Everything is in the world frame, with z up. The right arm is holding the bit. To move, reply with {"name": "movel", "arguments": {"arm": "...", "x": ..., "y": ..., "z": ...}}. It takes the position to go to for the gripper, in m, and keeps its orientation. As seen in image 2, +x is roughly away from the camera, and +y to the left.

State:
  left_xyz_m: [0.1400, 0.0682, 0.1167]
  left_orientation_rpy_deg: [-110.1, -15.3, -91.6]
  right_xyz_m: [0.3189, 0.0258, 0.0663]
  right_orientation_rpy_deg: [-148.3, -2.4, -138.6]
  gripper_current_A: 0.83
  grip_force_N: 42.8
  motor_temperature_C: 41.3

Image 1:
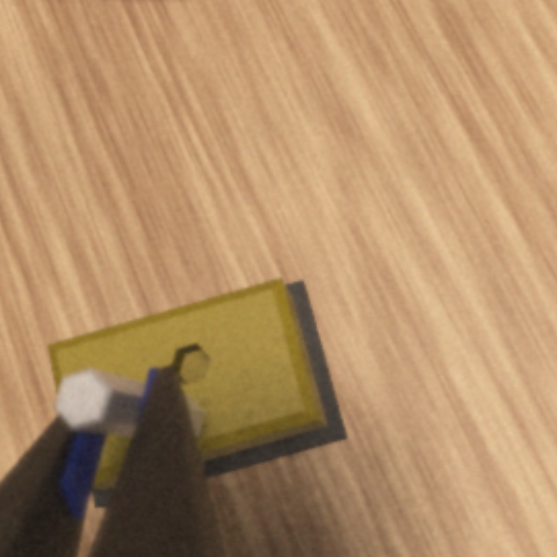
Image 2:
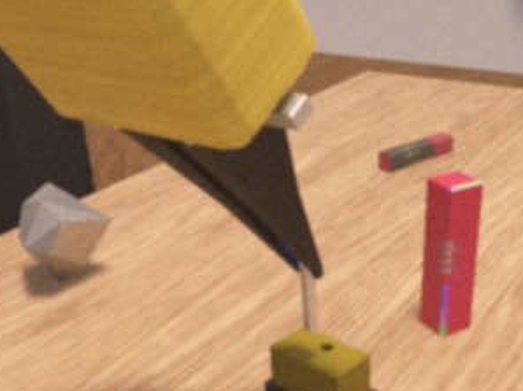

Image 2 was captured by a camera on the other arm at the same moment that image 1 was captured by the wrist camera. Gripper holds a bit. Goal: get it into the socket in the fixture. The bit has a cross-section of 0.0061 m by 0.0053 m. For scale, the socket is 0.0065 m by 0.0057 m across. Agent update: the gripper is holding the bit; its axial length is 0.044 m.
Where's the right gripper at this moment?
[0.3189, 0.0258, 0.0663]

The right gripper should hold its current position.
{"name": "movel", "arguments": {"arm": "right", "x": 0.3189, "y": 0.0258, "z": 0.0663}}
